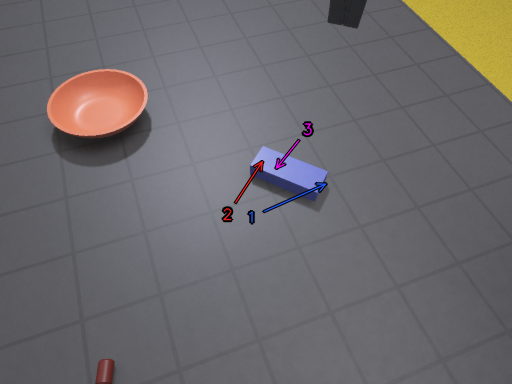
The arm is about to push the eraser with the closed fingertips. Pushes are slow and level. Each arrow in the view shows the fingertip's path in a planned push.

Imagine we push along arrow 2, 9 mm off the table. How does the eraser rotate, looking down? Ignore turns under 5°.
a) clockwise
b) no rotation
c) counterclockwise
a
